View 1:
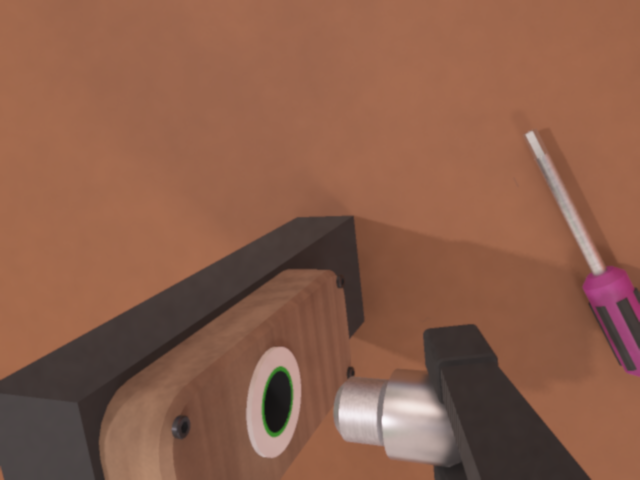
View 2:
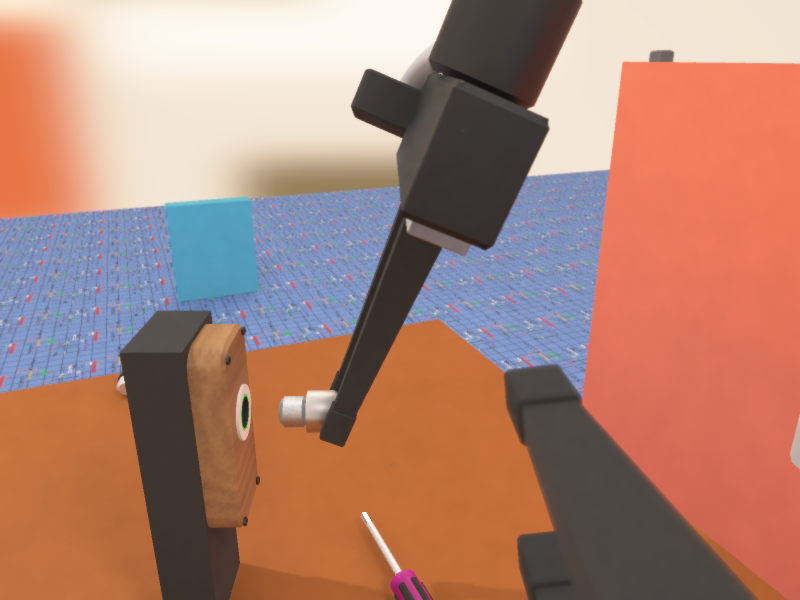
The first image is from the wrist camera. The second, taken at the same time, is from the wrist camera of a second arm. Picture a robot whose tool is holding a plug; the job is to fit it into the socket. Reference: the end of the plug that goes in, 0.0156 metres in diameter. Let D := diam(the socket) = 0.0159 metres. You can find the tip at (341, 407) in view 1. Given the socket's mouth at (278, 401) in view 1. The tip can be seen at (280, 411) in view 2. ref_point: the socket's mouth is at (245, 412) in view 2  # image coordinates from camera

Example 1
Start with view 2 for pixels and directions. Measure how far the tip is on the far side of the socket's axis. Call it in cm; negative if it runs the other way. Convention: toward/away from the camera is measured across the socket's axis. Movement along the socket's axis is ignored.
0.0
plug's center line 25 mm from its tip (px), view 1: (441, 418)
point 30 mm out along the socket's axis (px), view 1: (388, 412)
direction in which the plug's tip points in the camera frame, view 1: [-0.92, 0.01, 0.40]
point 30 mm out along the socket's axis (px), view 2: (304, 411)
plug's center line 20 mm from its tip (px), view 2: (319, 411)
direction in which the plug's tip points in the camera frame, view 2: [-1.00, 0.01, -0.02]
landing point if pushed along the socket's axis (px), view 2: (245, 412)
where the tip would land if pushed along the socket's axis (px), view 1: (278, 401)
